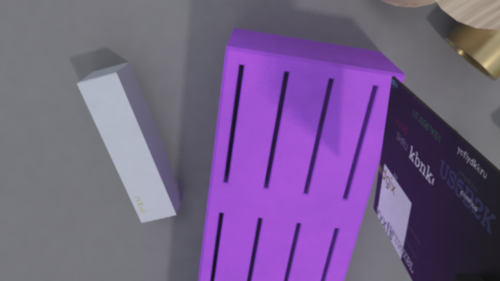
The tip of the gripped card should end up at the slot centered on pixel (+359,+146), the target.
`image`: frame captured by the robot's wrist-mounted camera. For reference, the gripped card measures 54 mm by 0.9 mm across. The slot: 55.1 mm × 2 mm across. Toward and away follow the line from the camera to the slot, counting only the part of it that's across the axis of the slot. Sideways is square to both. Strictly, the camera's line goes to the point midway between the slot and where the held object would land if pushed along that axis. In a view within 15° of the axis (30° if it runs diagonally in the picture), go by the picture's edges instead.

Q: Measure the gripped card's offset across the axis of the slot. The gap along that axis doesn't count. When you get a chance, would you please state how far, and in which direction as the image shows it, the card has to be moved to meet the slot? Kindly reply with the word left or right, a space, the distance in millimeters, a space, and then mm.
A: left 7.9 mm
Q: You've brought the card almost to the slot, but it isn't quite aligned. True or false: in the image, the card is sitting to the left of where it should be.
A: False
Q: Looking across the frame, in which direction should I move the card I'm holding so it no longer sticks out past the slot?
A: To the left.
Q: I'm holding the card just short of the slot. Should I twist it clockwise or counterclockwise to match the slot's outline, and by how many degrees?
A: Clockwise, 9 degrees.
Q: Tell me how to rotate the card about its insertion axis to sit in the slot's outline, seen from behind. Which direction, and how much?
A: Clockwise, 9 degrees
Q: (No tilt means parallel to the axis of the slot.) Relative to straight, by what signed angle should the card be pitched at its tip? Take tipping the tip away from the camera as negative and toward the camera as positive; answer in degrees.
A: -6°
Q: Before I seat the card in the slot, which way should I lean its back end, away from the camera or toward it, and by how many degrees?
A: Toward the camera, by 6 degrees.
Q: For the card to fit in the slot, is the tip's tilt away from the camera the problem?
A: No
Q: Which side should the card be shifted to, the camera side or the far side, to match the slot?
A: The far side, 10.3 mm.
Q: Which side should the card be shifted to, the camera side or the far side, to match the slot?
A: The far side, 10.3 mm.
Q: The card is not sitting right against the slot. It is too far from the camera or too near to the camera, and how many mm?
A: Too near to the camera, by 10.3 mm.
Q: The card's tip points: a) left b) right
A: a
